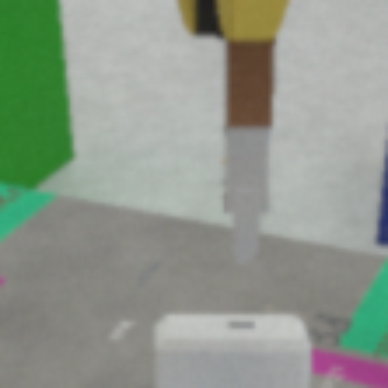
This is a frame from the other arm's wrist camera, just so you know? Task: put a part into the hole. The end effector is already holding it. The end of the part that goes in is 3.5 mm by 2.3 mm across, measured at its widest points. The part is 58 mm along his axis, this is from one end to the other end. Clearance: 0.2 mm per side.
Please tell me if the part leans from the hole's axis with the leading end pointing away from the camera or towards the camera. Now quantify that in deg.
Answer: Towards, 0.1 degrees
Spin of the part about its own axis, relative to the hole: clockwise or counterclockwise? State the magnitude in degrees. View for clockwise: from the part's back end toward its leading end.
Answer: Unclear from this view: somewhere between 34.0 degrees clockwise and 27.0 degrees counterclockwise. I'd look again from closer, or from another side.
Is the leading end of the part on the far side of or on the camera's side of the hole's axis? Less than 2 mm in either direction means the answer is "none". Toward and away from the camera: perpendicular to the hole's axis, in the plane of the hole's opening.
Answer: none
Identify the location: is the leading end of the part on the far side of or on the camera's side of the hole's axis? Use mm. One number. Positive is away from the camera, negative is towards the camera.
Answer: 0
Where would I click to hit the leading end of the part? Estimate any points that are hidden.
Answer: [244, 262]
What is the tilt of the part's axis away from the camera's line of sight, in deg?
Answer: 75.4 degrees
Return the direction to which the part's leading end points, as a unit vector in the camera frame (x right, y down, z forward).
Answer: [0.00, 0.91, 0.41]
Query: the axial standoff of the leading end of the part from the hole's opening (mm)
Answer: 8 mm
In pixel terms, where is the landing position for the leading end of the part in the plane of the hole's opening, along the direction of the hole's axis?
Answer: [242, 324]
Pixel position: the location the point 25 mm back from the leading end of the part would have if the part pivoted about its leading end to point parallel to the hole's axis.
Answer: [250, 60]
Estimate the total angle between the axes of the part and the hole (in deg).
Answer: 0.1 degrees
